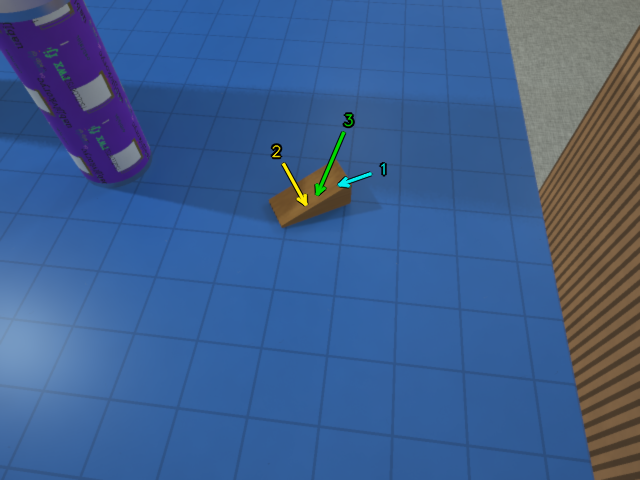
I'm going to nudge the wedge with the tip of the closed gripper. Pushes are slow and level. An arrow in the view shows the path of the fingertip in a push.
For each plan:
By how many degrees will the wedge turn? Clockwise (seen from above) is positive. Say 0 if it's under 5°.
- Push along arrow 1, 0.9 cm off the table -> 0
